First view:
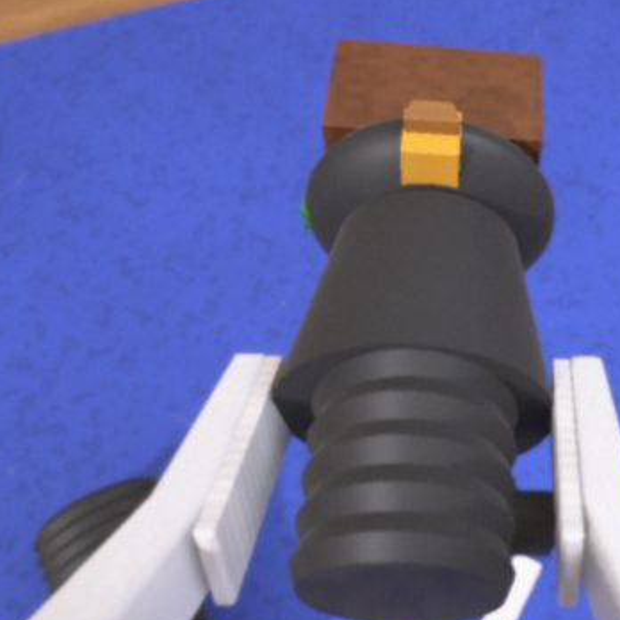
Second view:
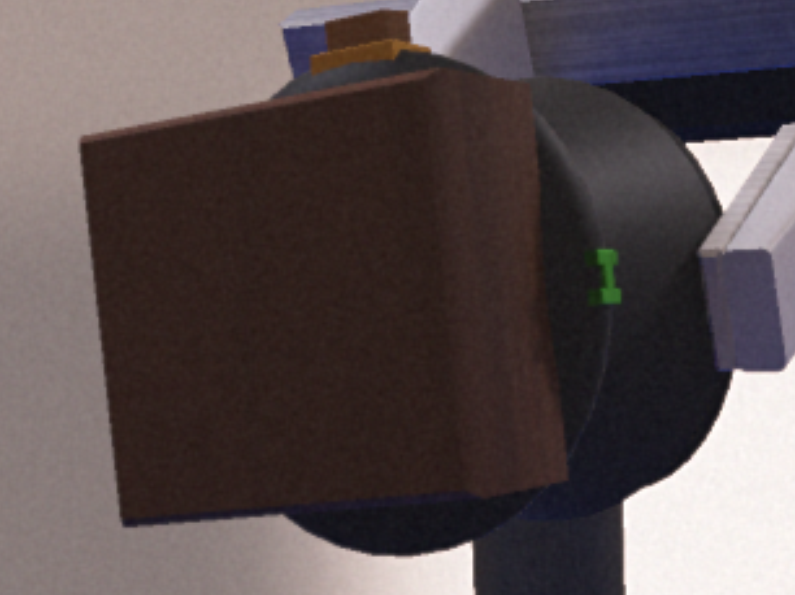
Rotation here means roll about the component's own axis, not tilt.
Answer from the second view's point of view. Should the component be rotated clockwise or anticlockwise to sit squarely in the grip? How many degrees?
4.8° clockwise
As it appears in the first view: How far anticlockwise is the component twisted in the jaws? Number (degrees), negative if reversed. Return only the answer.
-4.8
